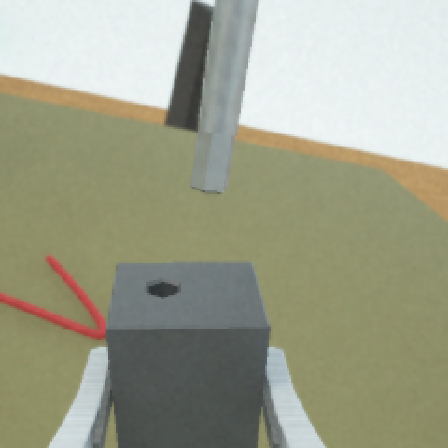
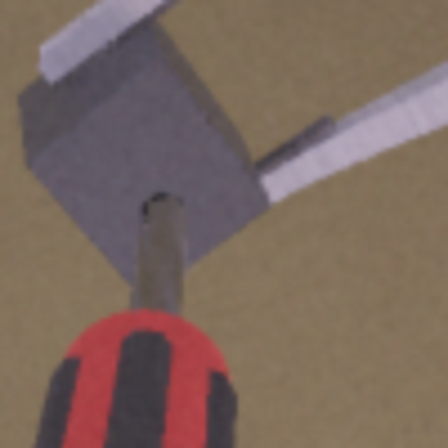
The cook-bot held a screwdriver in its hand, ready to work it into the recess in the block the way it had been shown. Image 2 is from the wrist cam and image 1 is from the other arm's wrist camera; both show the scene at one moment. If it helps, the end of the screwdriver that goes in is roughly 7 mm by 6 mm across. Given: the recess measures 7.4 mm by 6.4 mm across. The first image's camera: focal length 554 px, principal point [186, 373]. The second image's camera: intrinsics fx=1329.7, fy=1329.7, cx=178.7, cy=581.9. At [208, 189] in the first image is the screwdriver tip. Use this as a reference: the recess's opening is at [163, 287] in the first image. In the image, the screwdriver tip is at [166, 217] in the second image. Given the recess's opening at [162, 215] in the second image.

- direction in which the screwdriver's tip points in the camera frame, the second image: [0.04, -0.60, 0.80]

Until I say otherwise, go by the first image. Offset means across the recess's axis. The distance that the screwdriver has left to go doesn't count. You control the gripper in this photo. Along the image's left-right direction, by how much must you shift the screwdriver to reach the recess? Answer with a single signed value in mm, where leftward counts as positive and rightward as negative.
+8.9 mm

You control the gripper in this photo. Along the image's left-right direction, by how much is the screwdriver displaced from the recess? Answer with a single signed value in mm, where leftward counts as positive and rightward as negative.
-8.9 mm
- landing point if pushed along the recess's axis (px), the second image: [149, 160]
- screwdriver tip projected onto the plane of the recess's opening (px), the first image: [205, 296]

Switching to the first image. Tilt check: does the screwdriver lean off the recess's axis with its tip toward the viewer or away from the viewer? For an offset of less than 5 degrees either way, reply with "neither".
toward

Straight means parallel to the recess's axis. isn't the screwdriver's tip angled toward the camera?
yes

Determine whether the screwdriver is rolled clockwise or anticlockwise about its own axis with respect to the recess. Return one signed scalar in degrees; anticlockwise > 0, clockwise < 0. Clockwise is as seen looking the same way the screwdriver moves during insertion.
-19

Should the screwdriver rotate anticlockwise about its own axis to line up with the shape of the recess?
yes
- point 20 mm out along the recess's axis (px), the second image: [178, 268]

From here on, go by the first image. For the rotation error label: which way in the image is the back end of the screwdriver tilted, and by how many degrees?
Right, 8°

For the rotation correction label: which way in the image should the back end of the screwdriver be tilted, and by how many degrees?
Left, 8°
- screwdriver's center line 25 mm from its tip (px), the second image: [157, 288]
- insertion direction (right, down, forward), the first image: [0.00, 0.80, 0.61]

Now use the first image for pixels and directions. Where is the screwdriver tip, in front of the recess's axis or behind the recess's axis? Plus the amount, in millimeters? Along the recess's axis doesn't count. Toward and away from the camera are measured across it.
3.7 mm in front
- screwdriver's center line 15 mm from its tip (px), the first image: [221, 99]
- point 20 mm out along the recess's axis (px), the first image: [160, 194]

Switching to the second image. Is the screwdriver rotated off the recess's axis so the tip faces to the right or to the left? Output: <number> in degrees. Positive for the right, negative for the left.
9

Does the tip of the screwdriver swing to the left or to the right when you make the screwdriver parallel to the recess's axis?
left
